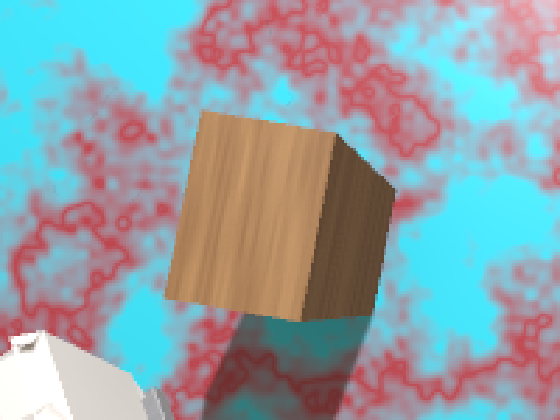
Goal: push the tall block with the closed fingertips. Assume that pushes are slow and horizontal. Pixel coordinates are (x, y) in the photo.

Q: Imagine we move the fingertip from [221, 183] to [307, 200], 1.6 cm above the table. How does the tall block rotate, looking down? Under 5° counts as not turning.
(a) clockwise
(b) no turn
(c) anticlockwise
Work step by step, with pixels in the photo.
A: In the photo, it goes mostly right.
The center of mass is at [304, 232]. Projected to the push's height, it's at [331, 241].
The push's line passes above the center of mass.
Pushing right, above the center of mass, turns it clockwise.
Answer: a
